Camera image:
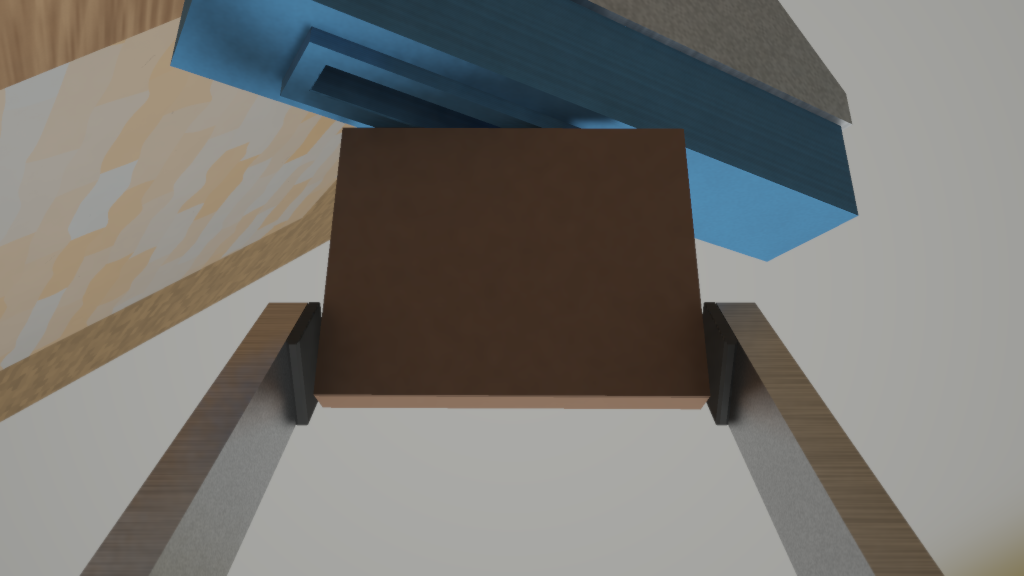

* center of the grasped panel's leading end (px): x=513, y=138
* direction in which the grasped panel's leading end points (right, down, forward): [0.00, -0.91, 0.42]
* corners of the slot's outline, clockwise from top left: x=325, y=65, x=625, y=173, x=602, y=190, x=310, y=90
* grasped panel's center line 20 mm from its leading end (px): x=512, y=239
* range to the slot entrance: 14.8 cm
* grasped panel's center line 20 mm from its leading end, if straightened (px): x=512, y=239

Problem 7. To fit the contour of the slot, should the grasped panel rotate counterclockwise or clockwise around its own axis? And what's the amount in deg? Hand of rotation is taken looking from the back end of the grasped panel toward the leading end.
31° clockwise

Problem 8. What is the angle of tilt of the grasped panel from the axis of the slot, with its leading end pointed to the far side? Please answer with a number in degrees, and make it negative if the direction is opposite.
0

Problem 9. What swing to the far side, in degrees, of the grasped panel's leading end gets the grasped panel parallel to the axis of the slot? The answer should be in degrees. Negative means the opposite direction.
0

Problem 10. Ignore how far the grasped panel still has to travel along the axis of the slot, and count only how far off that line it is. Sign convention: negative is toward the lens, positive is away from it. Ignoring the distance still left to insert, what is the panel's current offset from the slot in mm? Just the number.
-1.7

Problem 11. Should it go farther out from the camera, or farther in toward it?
Farther out from the camera, 1.7 mm.
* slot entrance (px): x=479, y=135
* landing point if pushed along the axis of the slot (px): x=513, y=129
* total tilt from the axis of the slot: 0°
